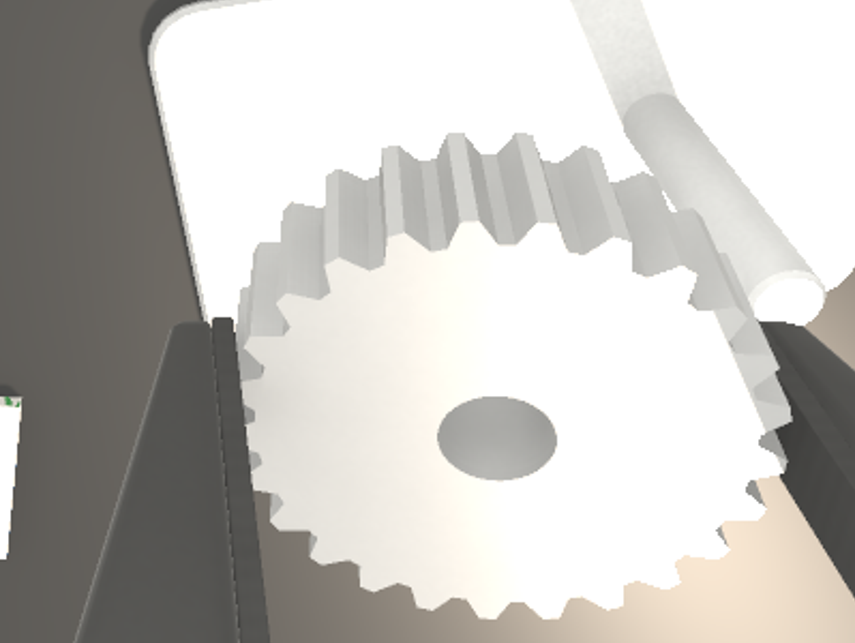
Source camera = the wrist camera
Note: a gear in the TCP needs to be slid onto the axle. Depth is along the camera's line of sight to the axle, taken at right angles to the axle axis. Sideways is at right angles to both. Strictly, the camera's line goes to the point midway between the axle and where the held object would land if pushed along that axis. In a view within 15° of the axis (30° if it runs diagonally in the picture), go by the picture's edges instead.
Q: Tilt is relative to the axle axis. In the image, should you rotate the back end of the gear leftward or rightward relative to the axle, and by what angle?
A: Rightward, 7.5°
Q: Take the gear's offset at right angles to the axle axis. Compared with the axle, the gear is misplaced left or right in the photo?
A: Left
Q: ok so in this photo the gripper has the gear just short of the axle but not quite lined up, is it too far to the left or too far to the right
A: too far to the left
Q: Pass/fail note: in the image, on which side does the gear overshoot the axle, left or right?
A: Left
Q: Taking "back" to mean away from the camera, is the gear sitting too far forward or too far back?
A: too far forward
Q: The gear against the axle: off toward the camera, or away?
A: toward the camera
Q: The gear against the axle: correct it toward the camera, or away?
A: away
